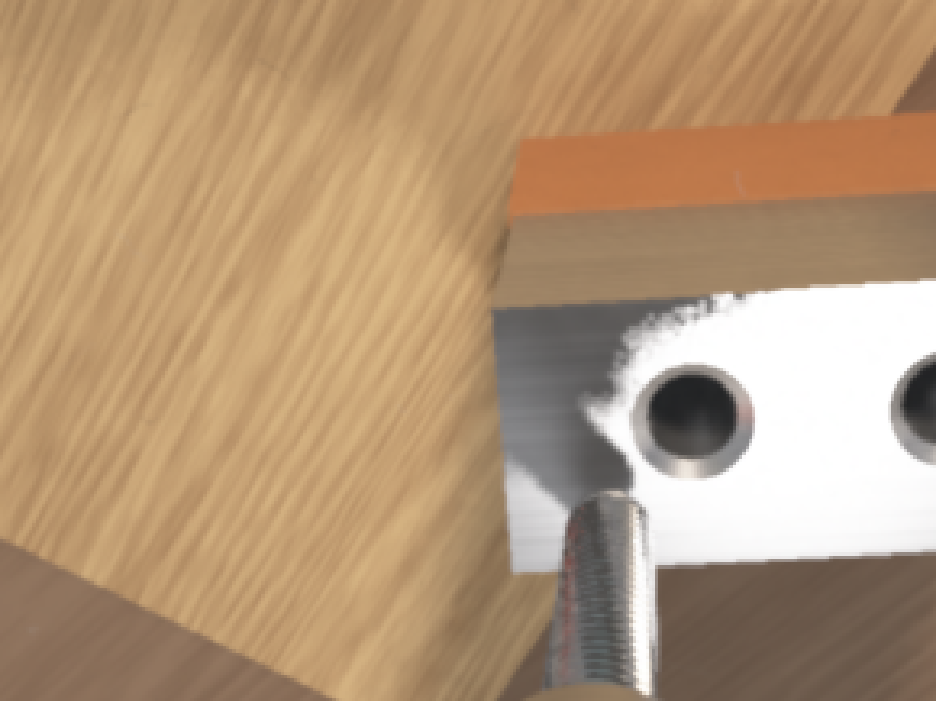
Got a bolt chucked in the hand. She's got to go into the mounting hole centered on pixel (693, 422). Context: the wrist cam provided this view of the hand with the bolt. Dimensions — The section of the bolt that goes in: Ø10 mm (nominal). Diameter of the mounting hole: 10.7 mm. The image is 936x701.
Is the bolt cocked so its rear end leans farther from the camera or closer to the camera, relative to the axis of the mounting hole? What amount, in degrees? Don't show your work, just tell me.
0°
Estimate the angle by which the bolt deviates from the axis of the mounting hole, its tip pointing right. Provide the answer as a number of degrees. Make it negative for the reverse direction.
+2
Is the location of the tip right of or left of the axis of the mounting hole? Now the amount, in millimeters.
left, 10.9 mm
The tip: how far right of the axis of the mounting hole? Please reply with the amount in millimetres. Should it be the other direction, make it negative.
-10.9
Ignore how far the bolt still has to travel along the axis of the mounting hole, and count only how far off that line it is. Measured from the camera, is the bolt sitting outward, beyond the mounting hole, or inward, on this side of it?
Outward
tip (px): (609, 530)
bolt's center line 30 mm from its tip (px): (601, 669)
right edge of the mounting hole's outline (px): (739, 416)
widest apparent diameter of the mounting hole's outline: 93 px
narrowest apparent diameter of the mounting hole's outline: 87 px
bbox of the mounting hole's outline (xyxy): [647, 378, 739, 465]
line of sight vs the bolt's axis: 24°
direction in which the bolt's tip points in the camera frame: [0.06, -0.29, 0.96]
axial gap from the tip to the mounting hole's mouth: 9.5 mm
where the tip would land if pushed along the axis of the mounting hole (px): (607, 496)
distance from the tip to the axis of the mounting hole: 13.4 mm
